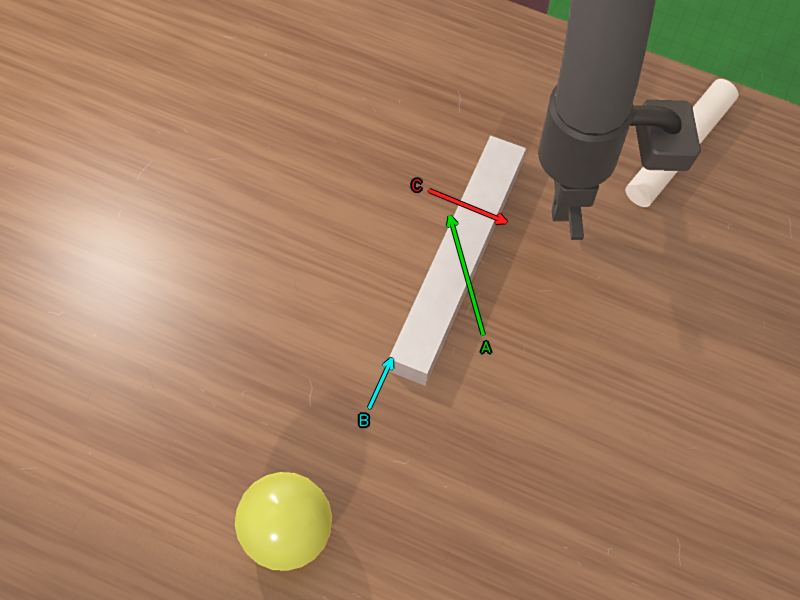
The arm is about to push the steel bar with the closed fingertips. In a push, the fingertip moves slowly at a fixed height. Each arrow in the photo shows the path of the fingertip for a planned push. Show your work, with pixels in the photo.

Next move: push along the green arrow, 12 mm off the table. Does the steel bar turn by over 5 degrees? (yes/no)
Center of mass: (459, 256)
Path: (483, 333) to (450, 217)
Looking along the push, its line passes 1 mm right of the center of mass.
That leaves almost no lever to turn it.
Answer: no
